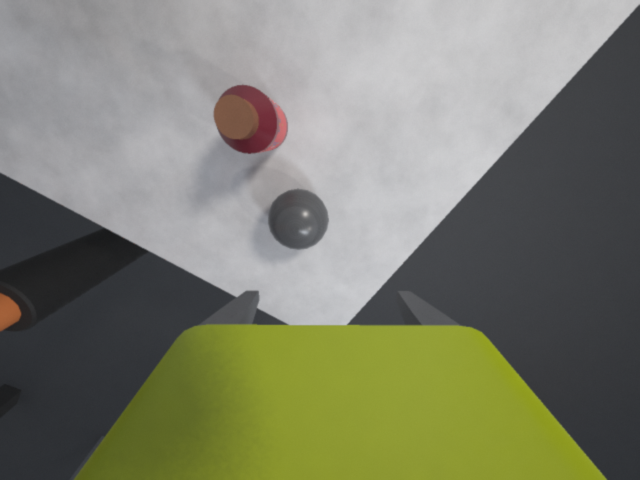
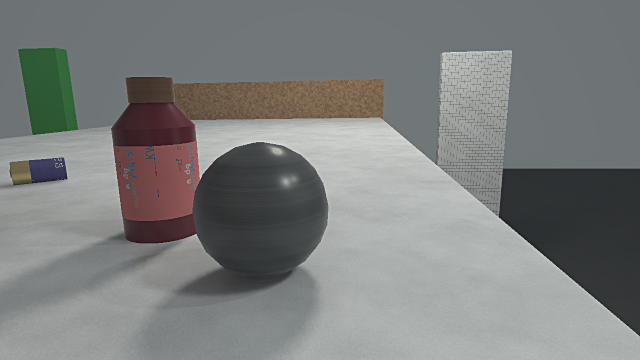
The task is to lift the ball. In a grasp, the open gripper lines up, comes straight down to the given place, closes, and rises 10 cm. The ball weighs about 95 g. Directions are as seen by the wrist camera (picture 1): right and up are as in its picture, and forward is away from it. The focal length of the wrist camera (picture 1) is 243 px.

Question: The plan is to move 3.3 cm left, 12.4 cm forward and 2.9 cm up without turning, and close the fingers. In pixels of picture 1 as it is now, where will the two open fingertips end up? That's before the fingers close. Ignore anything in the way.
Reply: (257, 244) and (332, 244)

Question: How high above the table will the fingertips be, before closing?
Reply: 4.2 cm

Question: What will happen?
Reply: It slips out as the fingers close.

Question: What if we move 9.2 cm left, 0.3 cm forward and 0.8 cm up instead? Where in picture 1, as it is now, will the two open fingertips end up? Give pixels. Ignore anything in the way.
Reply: (112, 281) and (247, 281)

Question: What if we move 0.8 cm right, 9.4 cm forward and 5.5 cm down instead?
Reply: (291, 328) and (375, 328)
